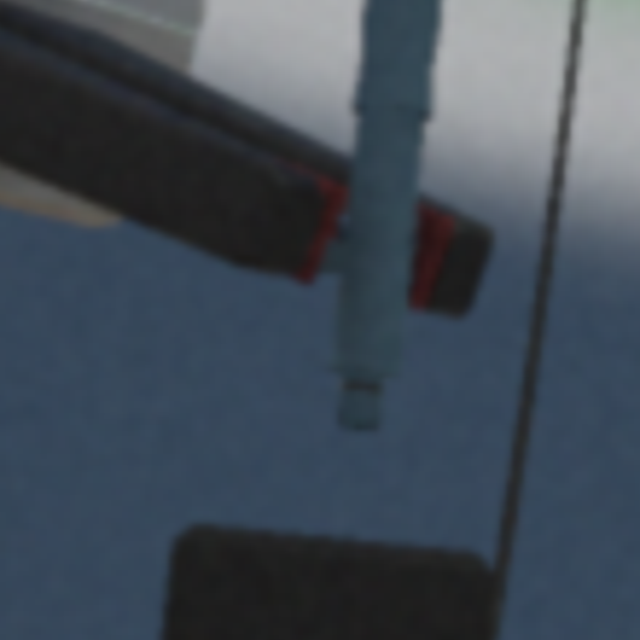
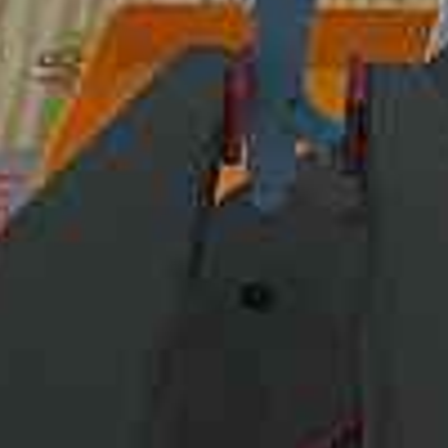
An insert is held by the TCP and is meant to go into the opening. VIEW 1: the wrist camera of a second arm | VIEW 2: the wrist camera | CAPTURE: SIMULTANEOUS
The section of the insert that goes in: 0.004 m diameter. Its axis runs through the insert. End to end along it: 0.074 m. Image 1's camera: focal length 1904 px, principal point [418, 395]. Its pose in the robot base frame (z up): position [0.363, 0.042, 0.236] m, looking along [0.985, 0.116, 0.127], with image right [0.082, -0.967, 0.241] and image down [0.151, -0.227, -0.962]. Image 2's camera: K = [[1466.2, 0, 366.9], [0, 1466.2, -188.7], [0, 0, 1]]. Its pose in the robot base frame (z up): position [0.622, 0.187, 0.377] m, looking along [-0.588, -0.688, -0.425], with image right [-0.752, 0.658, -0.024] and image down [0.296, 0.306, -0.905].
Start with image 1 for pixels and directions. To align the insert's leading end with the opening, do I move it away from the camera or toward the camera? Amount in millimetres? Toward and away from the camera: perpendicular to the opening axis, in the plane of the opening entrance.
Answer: Away, 5 mm
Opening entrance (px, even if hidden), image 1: [303, 538]
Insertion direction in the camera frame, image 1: [-0.10, 0.99, -0.10]
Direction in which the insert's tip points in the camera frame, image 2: [-0.10, 0.86, 0.49]
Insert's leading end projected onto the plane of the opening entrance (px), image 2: [262, 258]
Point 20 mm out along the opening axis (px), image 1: [325, 329]
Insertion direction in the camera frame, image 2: [-0.10, 0.86, 0.49]
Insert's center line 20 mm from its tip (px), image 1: [381, 216]
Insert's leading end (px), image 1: [358, 427]
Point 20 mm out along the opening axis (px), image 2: [268, 179]
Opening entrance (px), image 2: [257, 297]
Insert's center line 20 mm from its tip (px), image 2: [278, 75]
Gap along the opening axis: 11 mm
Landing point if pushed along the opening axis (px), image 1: [346, 541]
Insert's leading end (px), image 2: [267, 198]
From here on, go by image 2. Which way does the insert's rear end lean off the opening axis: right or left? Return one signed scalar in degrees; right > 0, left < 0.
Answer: 0
